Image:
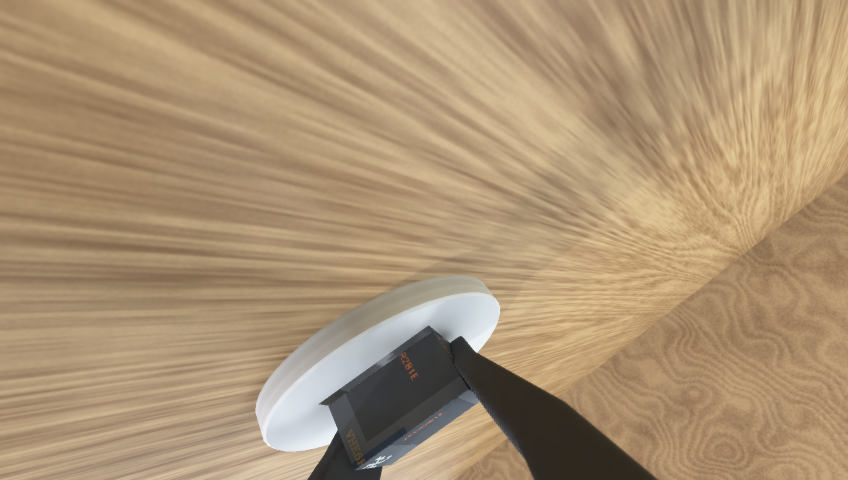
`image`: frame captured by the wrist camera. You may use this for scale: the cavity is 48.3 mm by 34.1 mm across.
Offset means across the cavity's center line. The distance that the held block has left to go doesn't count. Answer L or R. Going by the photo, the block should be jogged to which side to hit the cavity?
L
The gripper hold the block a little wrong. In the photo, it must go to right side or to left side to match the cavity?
Left side
